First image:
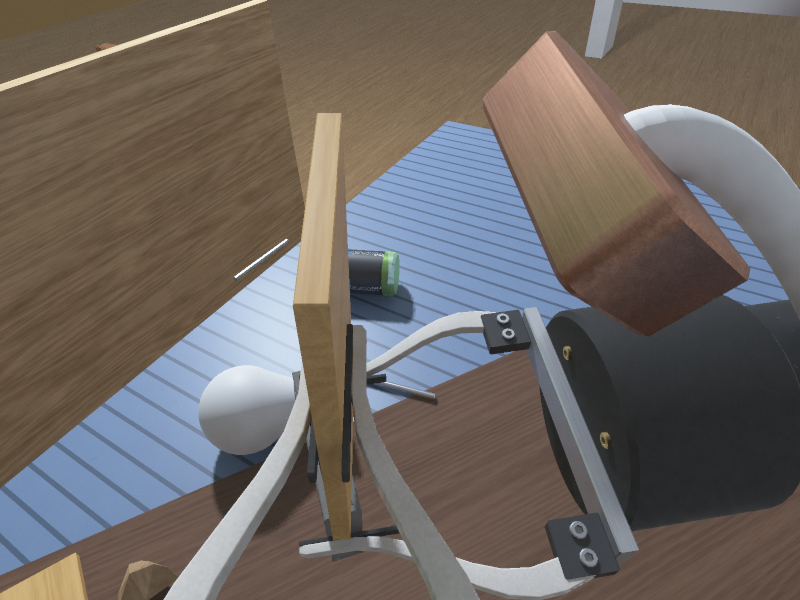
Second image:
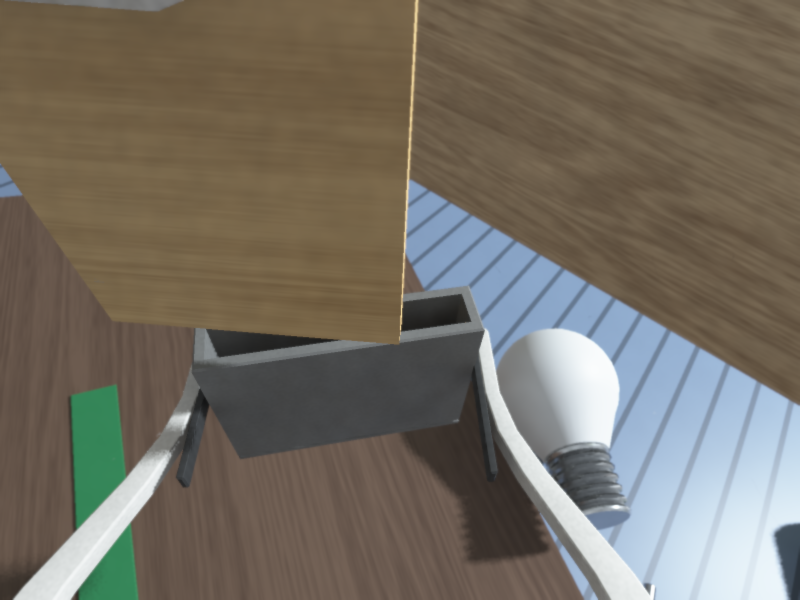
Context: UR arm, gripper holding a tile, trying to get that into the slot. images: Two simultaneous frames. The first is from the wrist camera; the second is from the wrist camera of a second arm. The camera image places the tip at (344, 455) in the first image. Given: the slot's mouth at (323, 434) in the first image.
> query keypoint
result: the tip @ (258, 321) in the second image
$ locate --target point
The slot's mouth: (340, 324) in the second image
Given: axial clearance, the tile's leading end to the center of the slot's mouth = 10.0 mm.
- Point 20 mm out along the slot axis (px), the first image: (318, 403)
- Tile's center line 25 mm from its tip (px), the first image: (341, 415)
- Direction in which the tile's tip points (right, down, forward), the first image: [-0.03, 0.66, 0.75]
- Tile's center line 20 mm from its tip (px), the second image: (230, 237)
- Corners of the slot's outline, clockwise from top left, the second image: (205, 327), (461, 293), (471, 321), (203, 359)
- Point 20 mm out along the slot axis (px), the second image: (333, 253)
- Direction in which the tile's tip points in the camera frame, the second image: [-0.02, 0.61, 0.79]
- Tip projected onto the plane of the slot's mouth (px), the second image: (267, 353)
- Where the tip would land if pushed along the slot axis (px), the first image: (345, 469)
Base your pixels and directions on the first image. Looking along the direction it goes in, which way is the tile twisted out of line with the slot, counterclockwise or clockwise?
It's twisted 16° clockwise out of line.
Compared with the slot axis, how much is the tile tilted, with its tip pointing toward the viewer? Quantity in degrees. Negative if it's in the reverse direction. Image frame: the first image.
-1
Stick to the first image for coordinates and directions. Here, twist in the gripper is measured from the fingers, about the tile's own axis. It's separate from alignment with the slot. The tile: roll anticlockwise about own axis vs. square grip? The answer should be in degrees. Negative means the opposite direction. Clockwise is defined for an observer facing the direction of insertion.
0
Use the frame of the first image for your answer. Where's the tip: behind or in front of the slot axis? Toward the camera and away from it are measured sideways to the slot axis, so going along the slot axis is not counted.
In front
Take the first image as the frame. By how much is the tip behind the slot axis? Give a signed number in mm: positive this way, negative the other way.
-13.3
